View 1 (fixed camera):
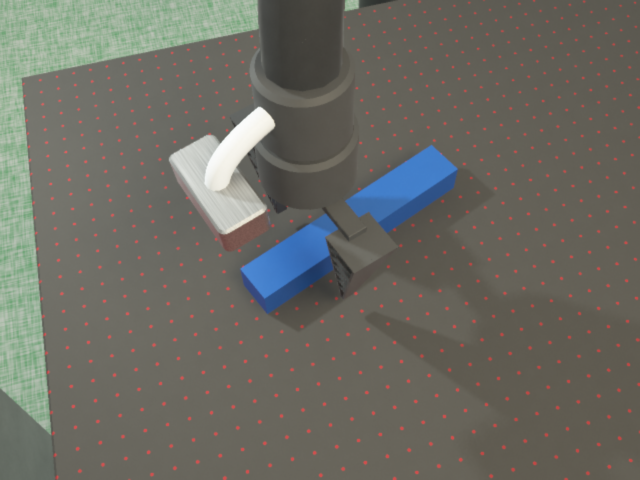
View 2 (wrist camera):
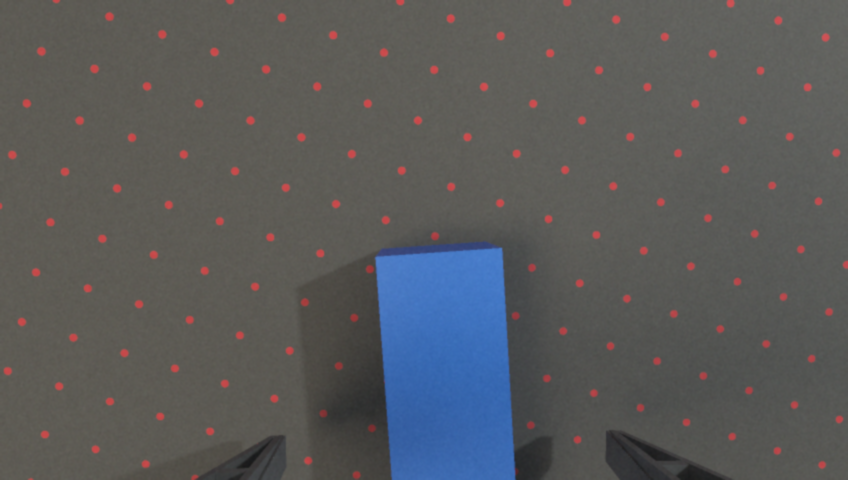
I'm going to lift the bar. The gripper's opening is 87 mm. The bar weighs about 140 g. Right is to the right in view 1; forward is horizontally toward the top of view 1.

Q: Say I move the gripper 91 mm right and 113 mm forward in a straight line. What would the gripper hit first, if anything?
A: The bar
